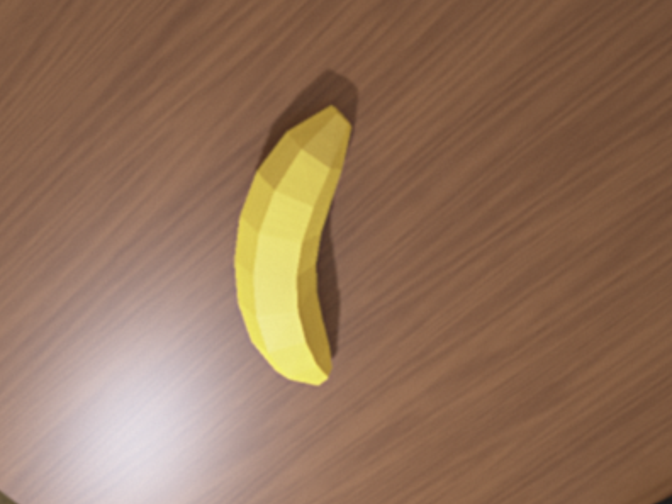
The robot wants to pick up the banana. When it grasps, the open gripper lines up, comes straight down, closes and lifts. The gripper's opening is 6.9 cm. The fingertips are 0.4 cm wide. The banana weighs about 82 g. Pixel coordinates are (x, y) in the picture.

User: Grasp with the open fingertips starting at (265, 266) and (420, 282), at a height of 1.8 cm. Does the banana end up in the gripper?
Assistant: No.
